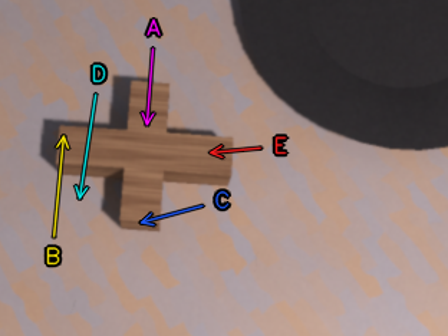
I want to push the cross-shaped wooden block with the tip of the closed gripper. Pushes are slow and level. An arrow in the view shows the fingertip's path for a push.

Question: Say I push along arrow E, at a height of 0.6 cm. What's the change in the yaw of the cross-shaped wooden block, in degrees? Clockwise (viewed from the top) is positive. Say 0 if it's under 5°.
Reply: 0
